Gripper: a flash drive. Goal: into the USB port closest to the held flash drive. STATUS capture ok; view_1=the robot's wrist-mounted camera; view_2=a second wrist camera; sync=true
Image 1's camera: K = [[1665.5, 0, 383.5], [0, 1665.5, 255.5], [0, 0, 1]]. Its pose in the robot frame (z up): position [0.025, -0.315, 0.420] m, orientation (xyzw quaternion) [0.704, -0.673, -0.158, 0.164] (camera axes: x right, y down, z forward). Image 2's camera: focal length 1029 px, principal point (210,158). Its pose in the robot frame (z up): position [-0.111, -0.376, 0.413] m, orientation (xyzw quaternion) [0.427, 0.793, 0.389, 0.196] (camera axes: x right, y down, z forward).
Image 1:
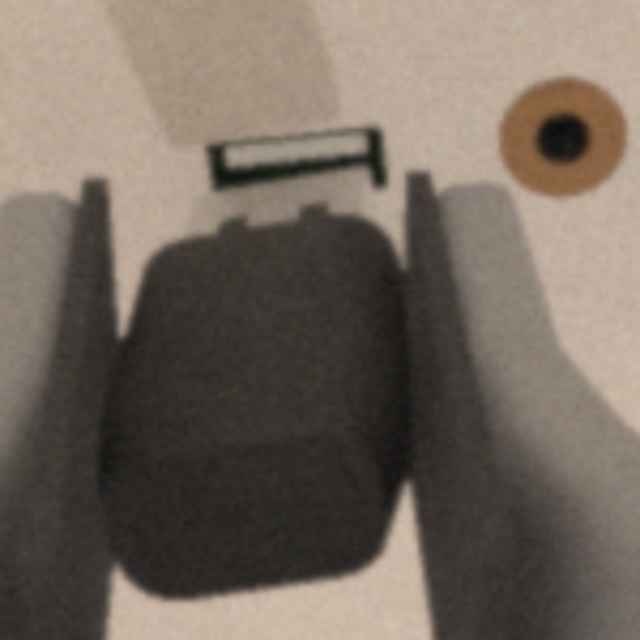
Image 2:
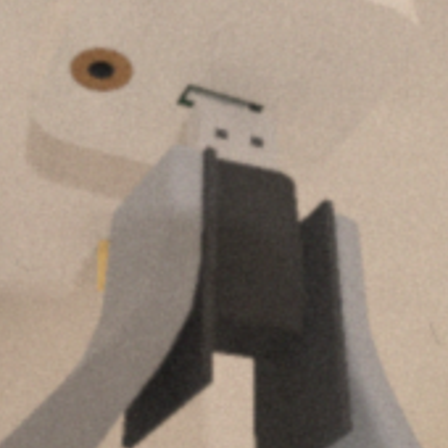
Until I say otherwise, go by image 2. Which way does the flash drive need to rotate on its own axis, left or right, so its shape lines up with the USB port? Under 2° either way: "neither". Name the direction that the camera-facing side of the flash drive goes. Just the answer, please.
right

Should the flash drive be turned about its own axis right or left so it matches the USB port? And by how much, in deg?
4.2° right

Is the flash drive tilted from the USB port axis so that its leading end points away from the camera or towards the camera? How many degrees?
0.2° away

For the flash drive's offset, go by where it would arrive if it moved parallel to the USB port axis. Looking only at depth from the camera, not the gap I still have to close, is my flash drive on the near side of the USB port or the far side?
It's on the near side.

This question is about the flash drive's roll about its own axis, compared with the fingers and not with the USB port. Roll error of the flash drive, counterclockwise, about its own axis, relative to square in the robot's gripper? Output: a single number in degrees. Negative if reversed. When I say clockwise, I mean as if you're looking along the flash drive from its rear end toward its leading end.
11.2

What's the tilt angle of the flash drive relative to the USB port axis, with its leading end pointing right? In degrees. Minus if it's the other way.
-0.2
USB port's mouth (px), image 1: (297,166)
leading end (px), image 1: (285,210)
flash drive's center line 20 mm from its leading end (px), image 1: (266,359)
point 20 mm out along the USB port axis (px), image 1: (281,302)
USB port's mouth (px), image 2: (220,105)
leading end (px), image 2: (231,116)
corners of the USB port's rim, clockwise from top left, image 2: (188,83), (265,106), (250,125), (175,103)
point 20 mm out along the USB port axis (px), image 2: (224,218)
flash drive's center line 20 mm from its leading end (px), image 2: (237,233)
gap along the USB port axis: 3.3 mm
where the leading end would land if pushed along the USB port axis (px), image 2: (230,99)
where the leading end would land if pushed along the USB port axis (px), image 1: (288,190)
